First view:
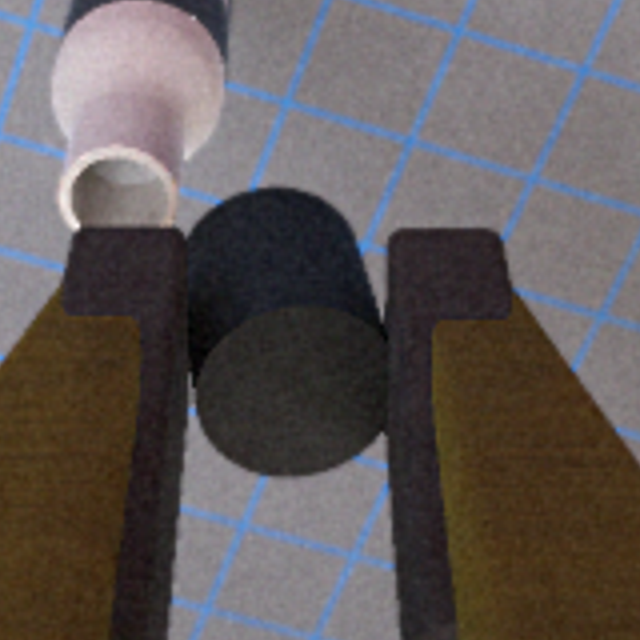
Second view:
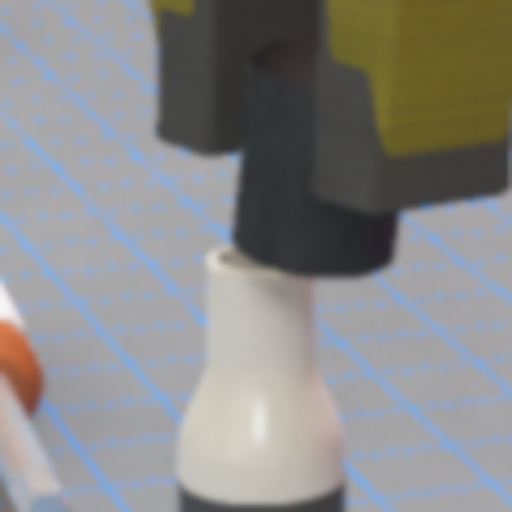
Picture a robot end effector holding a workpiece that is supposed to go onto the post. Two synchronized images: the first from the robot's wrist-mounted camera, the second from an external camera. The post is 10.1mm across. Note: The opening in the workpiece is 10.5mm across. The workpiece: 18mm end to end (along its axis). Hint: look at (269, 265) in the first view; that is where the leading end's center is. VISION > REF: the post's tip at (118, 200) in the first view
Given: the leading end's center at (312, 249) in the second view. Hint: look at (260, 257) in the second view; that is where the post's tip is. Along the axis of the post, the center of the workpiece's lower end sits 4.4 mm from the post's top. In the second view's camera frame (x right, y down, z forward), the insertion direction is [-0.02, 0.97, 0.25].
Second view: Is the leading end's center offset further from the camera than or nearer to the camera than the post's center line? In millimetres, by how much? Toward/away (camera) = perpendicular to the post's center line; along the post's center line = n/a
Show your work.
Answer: The second view: leading end at (312, 249), post at (260, 257)
The first view: leading end at (269, 265), post at (118, 200)
Let g be the gap along the axis, d the offset away from the second view's camera, and s the offset to the right in the second view
s ≈ 4.8 mm
In the second view it looks 0.7 mm out along the axis: 0.96 g + 0.29 d = 0.7
In the first view it looks 13.0 mm across the axis (right is positive): -0.9 d + 0.44 s = 13.0
Solving: g = 4.4 mm, d = -12.1 mm
Answer: 12.1 mm nearer
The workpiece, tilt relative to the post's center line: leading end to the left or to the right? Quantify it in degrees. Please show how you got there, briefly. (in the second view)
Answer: Leading end at (312, 249)
10 mm back along its center line: (325, 146)
If it were straight, that would be at (312, 143)
The difference has a component of 13.1 px to the right
At about 11.14 px/mm, that's 13.1 / 11.14 = 1.2 mm
Its rear end leans asin(1.2 / 10) = 7° that way, so its leading end points to the left
Answer: 7 deg left
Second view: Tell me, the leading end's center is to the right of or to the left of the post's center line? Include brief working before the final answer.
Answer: Leading end at (312, 249), post at (260, 257)
Gap along the axis ≈ 4.4 mm
Pushed straight on, it lands at (312, 295)
Its miss has a component of 52.0 px to the right
Scale that way ≈ 10.8 px/mm
Offset = 52.0 / 10.8 = 4.8 mm
Answer: right
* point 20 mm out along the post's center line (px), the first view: (93, 347)
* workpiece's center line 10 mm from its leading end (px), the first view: (284, 334)
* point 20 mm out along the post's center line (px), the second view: (259, 51)
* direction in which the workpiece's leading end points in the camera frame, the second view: [-0.14, 0.94, 0.32]
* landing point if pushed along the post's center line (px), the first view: (270, 235)
